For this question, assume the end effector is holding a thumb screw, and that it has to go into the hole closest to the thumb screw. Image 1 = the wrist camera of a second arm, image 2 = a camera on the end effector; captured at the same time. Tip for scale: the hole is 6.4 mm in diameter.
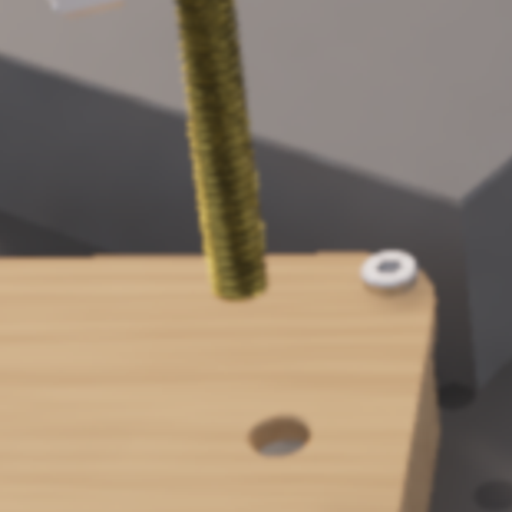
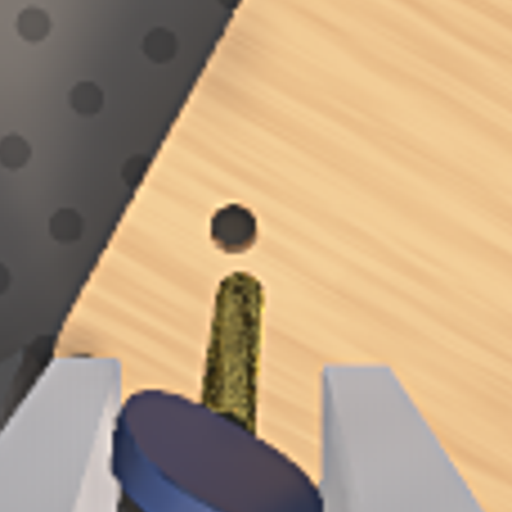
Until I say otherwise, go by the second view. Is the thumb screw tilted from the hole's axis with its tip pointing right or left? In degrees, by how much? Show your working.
Tip at (240, 294)
30 mm back along its center line: (226, 416)
If it were straight, that would be at (243, 393)
The difference has a component of 16.9 px left
At about 10.18 px/mm, that's 16.9 / 10.18 = 1.7 mm
Its tail end leans asin(1.7 / 30) = 3° that way, so its tip points right
=> Right, 3°
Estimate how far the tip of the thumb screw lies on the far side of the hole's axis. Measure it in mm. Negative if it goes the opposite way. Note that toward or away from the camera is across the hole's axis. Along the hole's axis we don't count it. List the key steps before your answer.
The second view: tip at (240, 294), hole at (233, 228)
The first view: tip at (240, 289), hole at (280, 435)
Let g be the gap along the axis, d the offset away from the second view's camera, and s the offset to the right in the second view
s ≈ 0.8 mm
In the second view it looks 7.8 mm out along the axis: 0.26 g + 0.97 d - 0.01 s = 7.8
In the first view it looks 15.2 mm out along the axis: 0.78 g + 0.6 d - 0.16 s = 15.2
Solving: g = 17.0 mm, d = 3.5 mm
=> 3.5
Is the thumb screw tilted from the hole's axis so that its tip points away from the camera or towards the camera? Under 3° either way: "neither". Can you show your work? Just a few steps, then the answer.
Tip at (240, 294)
30 mm back along its center line: (226, 416)
If it were straight, that would be at (243, 393)
The difference has a component of 22.7 px away from the camera
At about 10.23 px/mm, that's 22.7 / 10.23 = 2.2 mm
Its tail end leans asin(2.2 / 30) = 4° that way, so its tip points towards the camera
=> Towards
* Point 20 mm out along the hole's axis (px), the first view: (255, 278)
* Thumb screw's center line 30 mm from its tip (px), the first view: (206, 12)
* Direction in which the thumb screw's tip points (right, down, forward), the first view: [0.04, 0.88, 0.46]
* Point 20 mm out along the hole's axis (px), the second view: (234, 273)
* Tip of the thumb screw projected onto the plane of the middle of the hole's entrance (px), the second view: (239, 254)
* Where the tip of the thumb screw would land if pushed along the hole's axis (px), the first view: (262, 419)
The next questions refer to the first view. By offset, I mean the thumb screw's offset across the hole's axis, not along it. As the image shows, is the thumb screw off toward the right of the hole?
No
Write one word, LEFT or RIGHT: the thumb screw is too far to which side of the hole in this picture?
LEFT
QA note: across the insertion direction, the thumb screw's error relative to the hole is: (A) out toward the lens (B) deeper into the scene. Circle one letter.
B
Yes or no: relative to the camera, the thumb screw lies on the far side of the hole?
Yes
